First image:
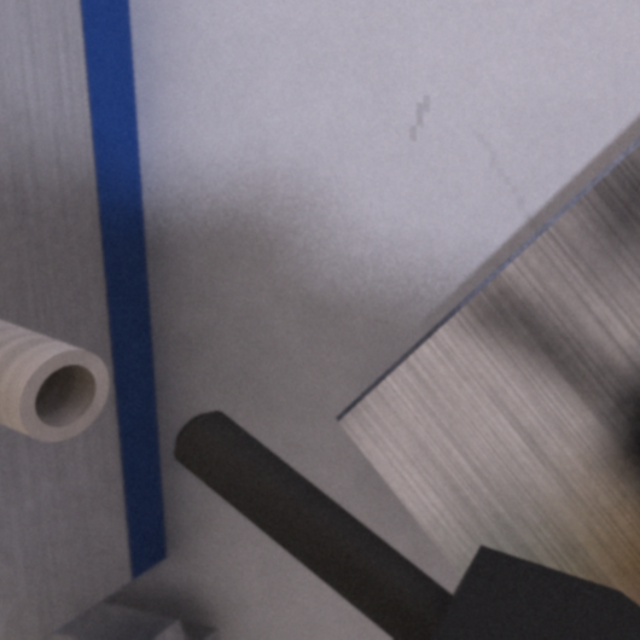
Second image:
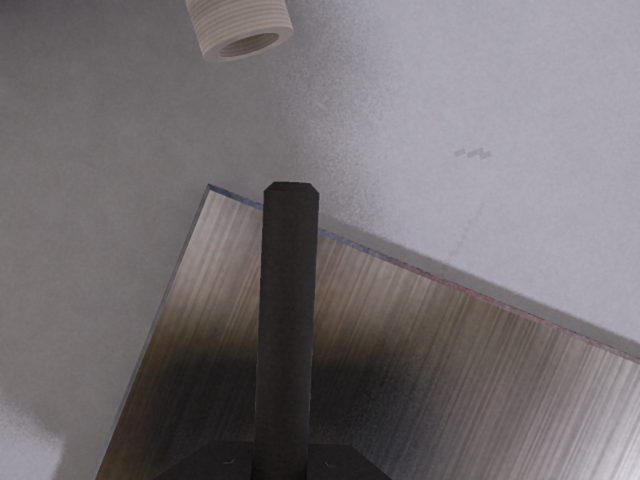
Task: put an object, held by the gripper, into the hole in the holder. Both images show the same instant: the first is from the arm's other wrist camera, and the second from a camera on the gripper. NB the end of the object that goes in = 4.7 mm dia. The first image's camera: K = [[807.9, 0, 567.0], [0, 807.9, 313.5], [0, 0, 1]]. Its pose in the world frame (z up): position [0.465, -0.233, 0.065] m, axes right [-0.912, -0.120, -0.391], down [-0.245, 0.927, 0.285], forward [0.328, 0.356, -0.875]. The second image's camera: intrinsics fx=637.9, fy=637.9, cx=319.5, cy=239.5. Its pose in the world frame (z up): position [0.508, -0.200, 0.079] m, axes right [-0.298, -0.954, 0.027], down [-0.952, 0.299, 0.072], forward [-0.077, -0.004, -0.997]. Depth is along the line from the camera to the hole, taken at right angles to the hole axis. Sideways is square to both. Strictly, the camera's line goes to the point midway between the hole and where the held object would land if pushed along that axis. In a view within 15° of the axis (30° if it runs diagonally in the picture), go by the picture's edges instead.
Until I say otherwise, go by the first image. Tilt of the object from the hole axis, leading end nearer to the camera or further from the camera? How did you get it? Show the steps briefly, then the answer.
If it were straight, the object would be seen about 50° from end-on
It's seen about 63° from end-on
Its tail end leans 63 - 50 = 13° further from the camera, so its leading end points nearer to the camera
=> Nearer

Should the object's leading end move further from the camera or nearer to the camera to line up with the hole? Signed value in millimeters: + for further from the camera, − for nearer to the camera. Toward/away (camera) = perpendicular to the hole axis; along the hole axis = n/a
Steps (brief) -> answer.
The first image: leading end at (192, 430), hole at (66, 395)
The second image: leading end at (292, 182), hole at (248, 45)
Let g be the gap along the axis, d the offset away from the first image's camera, and s the offset downward in the first image
s ≈ -1.0 mm
In the first image it looks 8.7 mm out along the axis: 0.68 g + 0.74 d + 0.01 s = 8.7
In the second image it looks 11.5 mm out along the axis: 0.97 g + 0.18 d - 0.15 s = 11.5
Solving: g = 11.5 mm, d = 1.2 mm
=> -1.2

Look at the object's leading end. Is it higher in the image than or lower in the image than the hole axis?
Higher
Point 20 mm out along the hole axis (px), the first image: (266, 474)
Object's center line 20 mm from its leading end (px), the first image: (393, 592)
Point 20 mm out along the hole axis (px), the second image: (322, 280)
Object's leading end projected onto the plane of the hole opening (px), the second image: (250, 49)
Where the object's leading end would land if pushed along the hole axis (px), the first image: (84, 388)

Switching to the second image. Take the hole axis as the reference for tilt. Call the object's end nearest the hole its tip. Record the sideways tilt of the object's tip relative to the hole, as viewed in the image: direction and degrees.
Right, 20°
